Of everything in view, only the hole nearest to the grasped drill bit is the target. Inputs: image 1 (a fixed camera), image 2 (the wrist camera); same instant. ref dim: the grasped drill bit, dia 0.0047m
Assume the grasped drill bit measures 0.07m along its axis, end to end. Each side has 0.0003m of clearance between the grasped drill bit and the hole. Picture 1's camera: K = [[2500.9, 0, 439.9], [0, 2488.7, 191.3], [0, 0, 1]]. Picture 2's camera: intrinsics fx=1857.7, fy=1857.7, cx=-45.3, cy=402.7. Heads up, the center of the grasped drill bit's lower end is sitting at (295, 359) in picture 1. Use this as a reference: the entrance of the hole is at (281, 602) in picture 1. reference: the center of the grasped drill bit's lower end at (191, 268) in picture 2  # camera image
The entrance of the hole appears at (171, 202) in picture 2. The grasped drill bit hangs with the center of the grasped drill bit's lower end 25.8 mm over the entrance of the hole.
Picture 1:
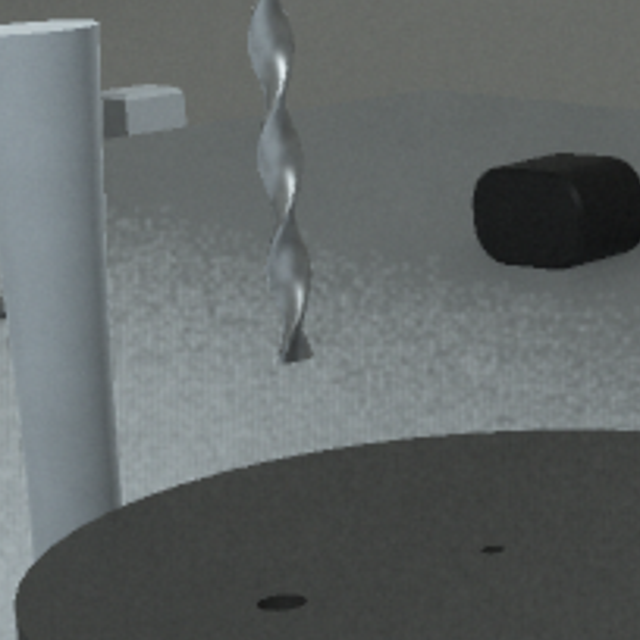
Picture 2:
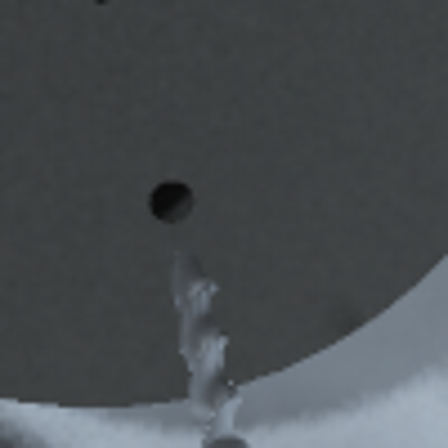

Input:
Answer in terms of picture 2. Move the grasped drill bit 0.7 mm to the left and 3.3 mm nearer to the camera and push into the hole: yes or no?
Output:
No. That move goes the wrong way. Shift the grasped drill bit 0.7 mm to the left and 3.3 mm further from the camera. Then slide it straight in.
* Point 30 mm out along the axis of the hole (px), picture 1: (259, 323)
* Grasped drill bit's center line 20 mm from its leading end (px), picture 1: (280, 168)
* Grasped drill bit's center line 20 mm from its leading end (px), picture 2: (208, 357)
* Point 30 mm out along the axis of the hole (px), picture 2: (192, 316)
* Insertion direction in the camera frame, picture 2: [0.03, -0.48, 0.88]
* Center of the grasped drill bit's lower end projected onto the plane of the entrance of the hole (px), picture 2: (173, 174)
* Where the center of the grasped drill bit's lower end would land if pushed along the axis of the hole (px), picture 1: (314, 598)
